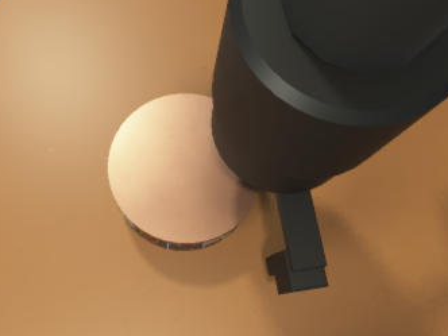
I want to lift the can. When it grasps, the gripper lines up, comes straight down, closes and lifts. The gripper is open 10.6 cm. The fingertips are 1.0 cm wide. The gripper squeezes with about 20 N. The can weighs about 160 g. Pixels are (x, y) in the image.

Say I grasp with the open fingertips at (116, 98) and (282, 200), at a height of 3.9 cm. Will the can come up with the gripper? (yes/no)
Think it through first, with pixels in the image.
Way in: clear.
Between the pads: nothing. They close 0.4 cm short of it.
Answer: no
